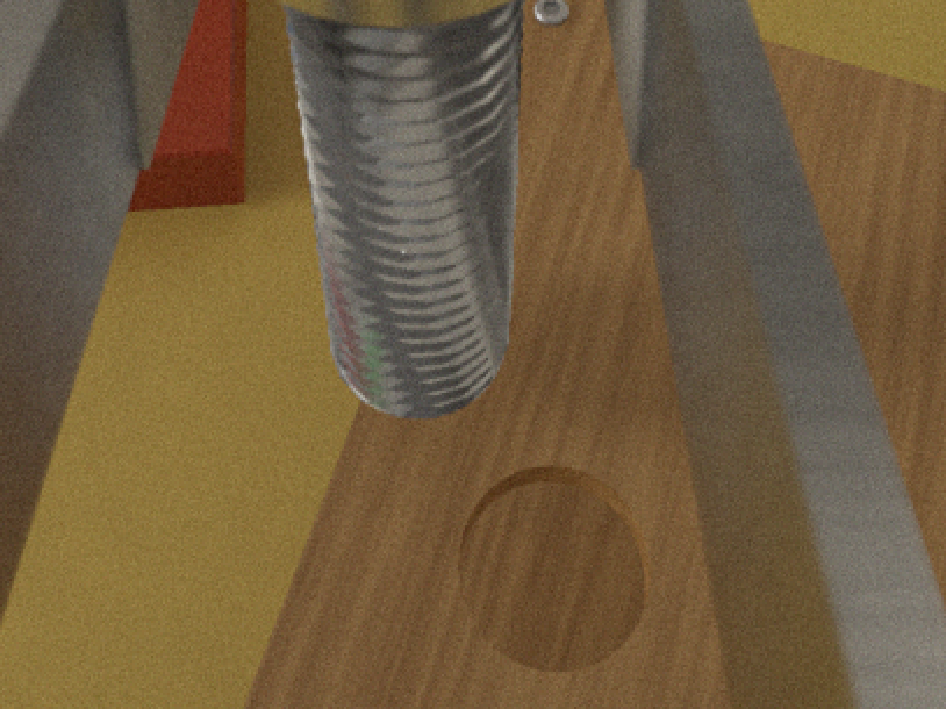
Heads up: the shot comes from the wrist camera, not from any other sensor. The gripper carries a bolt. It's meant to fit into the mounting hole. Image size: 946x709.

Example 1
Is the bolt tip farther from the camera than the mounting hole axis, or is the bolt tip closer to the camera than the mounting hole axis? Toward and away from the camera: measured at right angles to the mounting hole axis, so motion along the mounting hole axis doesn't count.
Farther
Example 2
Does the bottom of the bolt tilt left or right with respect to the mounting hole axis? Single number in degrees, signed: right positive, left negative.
0
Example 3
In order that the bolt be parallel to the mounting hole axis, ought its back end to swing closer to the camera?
Yes
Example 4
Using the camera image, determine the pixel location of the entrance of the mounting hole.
(554, 564)
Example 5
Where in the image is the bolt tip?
(420, 336)
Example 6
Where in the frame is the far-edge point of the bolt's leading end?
(425, 261)
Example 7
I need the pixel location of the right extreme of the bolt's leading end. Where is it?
(501, 340)
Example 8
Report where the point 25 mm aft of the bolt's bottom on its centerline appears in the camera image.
(415, 226)
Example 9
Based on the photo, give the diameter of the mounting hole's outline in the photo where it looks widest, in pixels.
207
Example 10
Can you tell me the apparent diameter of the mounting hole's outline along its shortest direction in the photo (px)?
190
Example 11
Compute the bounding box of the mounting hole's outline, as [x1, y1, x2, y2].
[458, 465, 649, 672]
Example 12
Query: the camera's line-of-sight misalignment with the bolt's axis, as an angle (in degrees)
25
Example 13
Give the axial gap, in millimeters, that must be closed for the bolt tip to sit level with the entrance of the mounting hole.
Hard to tell from nearly end-on: probably 2 to 22 mm. A side view would settle it.
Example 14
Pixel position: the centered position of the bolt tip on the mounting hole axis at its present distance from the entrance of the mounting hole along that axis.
(560, 530)
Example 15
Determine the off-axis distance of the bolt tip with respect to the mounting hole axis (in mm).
25.0
